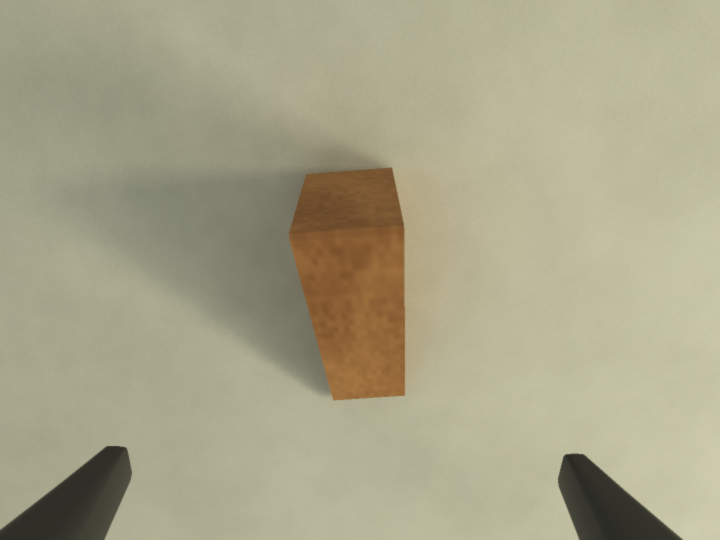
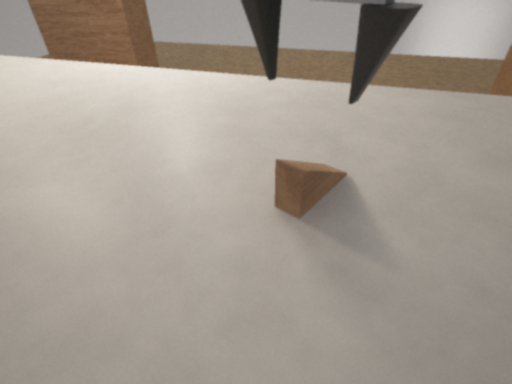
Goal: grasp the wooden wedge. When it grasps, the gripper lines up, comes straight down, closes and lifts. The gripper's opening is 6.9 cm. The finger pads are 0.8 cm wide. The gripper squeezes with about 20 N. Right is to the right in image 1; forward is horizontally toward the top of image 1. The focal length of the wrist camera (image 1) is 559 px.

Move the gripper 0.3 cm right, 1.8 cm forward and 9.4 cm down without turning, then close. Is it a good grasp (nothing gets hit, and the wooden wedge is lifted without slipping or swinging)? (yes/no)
yes

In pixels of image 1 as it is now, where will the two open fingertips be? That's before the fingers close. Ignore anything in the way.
(243, 177) and (475, 183)

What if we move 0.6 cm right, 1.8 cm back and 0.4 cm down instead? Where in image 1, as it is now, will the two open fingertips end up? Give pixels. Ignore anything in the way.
(186, 522) and (568, 527)

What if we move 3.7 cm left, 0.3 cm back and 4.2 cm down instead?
(35, 335) and (338, 341)

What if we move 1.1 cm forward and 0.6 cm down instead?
(131, 380) and (559, 388)
